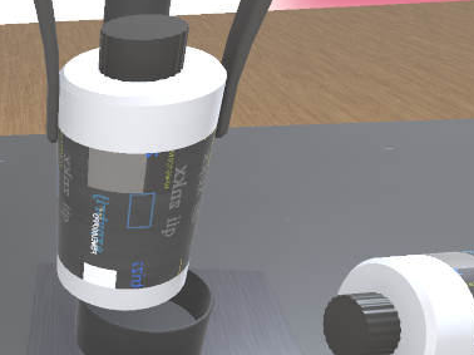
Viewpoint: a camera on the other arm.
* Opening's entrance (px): [144, 290]
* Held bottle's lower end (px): [119, 271]
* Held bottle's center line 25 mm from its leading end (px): [124, 221]
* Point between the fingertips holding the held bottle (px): [133, 136]
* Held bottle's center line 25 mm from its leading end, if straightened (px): [126, 218]
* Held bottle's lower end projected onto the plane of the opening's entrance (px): [117, 290]
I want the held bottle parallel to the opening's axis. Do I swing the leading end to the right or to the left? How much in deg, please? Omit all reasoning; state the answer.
1° left
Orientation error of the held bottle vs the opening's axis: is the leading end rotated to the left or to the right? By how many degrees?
1° right
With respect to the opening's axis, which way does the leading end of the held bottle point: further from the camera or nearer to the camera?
Further
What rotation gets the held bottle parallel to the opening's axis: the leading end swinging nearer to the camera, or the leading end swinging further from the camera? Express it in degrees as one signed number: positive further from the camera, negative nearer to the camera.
-5
